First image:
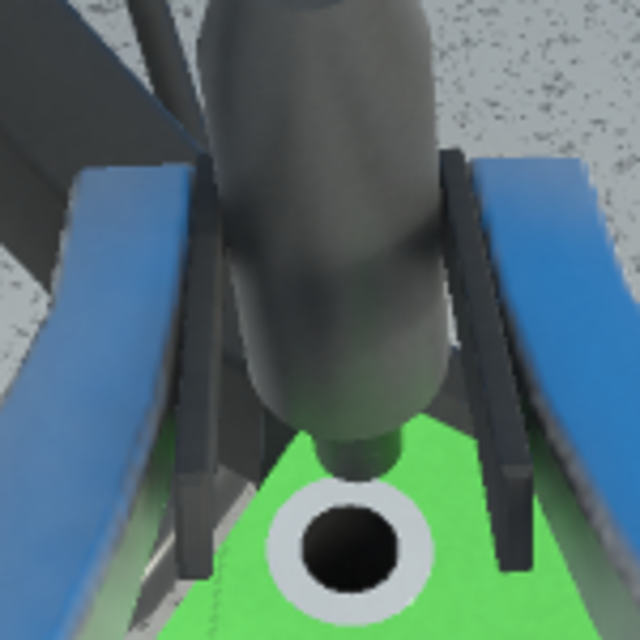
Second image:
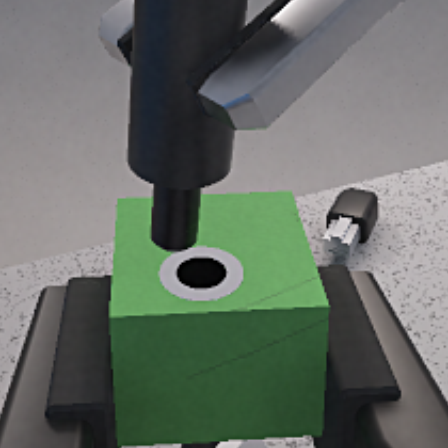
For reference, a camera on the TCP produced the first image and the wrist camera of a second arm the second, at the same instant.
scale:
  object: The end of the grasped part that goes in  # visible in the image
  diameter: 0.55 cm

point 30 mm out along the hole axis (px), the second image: (198, 40)
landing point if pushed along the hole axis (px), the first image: (358, 498)
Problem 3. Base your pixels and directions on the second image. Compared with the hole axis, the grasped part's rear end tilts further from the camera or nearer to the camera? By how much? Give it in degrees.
1° nearer
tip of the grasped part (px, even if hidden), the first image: (359, 449)
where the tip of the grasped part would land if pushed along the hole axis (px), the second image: (174, 280)
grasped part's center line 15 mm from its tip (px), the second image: (181, 128)
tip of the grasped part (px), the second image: (173, 242)
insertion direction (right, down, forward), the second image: [0.01, 0.94, 0.33]
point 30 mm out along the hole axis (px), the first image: (350, 240)
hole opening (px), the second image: (201, 272)
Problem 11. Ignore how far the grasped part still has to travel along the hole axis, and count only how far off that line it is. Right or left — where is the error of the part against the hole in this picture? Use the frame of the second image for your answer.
Left
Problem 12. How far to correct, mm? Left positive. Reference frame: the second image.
-3 mm
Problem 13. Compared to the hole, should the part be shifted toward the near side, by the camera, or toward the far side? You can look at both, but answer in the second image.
Toward the far side, 1 mm.
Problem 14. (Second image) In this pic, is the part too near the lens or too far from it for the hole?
Too near
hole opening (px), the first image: (349, 548)
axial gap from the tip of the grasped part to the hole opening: 5 mm
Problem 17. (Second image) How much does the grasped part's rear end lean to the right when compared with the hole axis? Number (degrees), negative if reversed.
5
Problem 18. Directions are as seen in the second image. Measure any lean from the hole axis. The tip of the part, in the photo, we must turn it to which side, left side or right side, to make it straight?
right
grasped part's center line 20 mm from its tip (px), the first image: (337, 259)
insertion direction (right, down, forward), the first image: [0.02, 0.76, 0.65]
